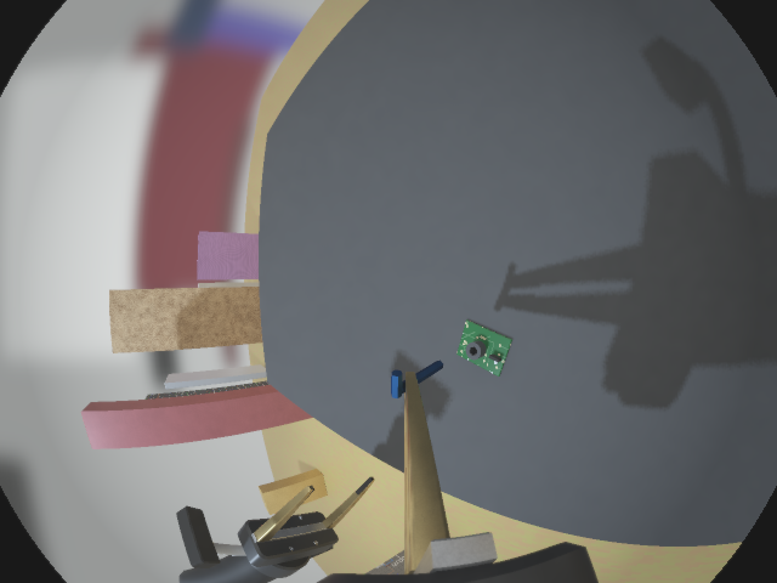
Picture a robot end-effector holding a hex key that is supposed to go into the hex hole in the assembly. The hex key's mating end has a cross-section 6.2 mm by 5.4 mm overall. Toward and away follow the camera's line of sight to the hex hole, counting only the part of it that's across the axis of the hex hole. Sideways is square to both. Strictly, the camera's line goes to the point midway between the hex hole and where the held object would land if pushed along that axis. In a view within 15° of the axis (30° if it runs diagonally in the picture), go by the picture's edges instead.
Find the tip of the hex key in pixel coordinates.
(440, 364)
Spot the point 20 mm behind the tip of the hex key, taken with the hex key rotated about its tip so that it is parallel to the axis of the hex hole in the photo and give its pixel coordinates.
(418, 371)
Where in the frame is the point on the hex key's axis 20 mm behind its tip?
(418, 378)
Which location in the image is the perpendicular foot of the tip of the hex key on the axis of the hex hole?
(439, 363)
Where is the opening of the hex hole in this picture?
(473, 351)
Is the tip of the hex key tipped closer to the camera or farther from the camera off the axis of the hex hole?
closer
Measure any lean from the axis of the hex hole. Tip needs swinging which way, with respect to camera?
Away from the camera.
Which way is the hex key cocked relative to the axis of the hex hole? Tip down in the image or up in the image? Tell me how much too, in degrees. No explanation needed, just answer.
10° up
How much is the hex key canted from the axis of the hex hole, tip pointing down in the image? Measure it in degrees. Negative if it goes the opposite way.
-10
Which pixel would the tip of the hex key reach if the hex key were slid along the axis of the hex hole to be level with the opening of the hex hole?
(474, 351)
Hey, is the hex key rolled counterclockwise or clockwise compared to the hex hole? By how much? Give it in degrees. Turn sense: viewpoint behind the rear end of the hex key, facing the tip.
Can't tell exactly from this view: somewhere between 33° clockwise and 8° counterclockwise. A closer look or another angle would help.
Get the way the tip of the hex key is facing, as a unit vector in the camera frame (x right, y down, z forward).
[0.76, -0.24, 0.60]
